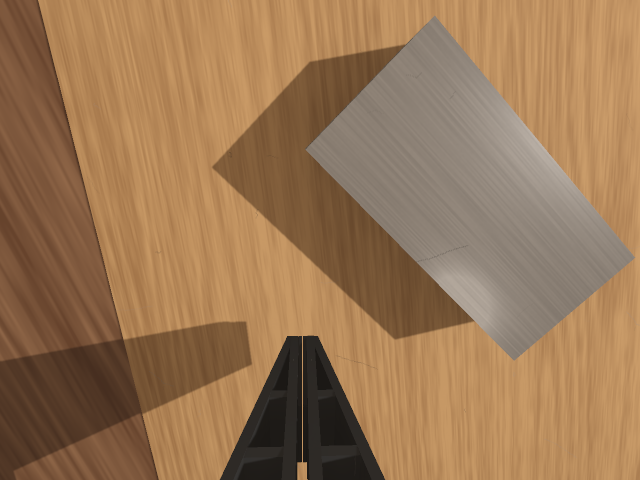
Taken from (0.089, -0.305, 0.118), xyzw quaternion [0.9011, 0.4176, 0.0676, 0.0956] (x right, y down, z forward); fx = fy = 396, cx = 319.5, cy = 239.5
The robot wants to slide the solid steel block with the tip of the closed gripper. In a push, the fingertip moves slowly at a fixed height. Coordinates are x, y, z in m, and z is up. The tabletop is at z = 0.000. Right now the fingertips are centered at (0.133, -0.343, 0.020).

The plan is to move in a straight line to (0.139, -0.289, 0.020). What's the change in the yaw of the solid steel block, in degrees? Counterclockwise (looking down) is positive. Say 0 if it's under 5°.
22

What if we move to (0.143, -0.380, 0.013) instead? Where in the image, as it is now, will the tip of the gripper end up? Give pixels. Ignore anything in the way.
(231, 445)
